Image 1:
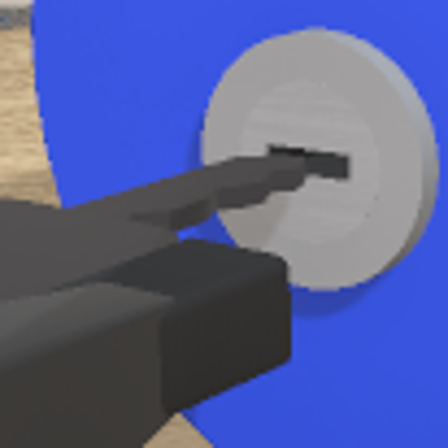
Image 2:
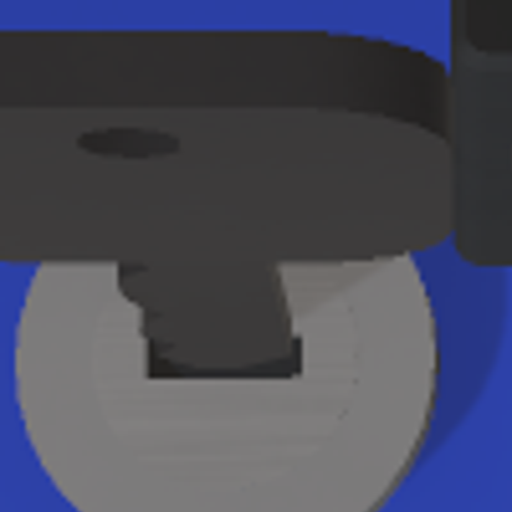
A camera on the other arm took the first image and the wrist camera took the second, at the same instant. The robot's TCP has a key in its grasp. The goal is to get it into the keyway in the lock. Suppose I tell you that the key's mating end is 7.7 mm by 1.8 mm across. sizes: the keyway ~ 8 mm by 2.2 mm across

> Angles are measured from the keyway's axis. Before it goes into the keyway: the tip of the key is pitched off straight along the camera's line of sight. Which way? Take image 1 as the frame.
Toward the lens
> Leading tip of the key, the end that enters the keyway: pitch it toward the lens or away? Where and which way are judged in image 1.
Away
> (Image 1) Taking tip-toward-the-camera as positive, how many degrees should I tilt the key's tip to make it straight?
-5 degrees
